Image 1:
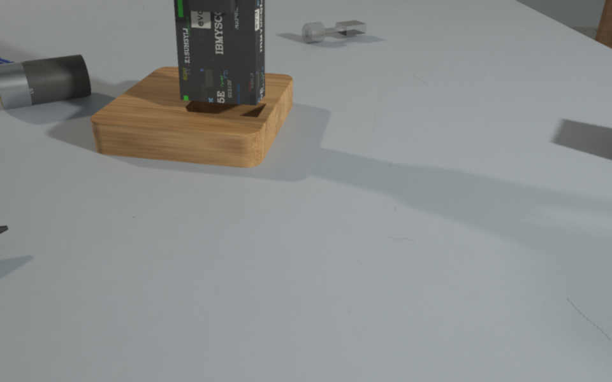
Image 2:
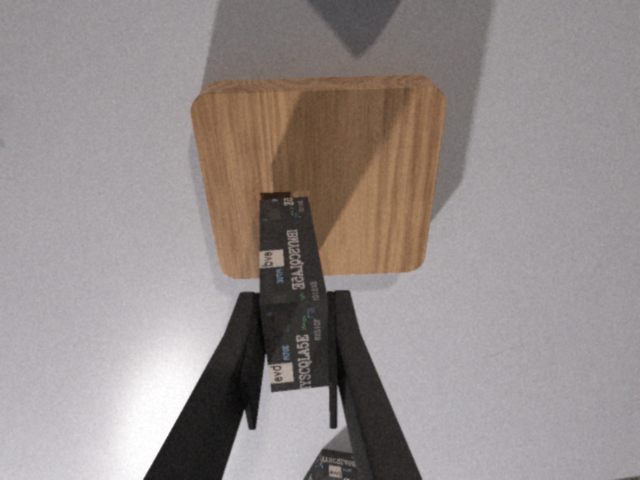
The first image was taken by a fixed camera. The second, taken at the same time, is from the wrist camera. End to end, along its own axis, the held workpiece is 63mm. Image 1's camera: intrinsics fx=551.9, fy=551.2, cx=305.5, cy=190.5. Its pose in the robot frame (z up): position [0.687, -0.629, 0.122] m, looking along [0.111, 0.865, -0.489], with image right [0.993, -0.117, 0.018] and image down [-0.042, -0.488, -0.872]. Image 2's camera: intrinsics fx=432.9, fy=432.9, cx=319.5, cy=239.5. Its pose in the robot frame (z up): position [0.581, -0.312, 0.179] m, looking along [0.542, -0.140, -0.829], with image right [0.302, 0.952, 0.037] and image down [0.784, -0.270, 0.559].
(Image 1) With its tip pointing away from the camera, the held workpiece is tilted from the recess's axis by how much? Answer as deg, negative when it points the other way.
-4

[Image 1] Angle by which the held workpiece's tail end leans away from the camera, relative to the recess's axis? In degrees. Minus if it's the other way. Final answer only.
4

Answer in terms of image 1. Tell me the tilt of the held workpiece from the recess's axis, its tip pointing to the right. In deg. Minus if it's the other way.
-1
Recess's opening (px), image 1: [224, 107]
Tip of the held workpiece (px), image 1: [223, 97]
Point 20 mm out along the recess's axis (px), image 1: [222, 70]
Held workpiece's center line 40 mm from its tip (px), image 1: [220, 18]
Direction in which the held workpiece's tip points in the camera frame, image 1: [-0.03, 0.91, 0.42]
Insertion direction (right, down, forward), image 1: [-0.02, 0.87, 0.49]
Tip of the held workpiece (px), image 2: [286, 238]
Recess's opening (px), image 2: [287, 232]
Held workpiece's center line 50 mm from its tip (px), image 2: [294, 319]
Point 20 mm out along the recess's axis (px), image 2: [286, 259]
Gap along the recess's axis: 5.3 mm
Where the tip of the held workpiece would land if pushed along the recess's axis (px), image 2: [287, 231]
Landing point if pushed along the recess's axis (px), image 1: [224, 107]
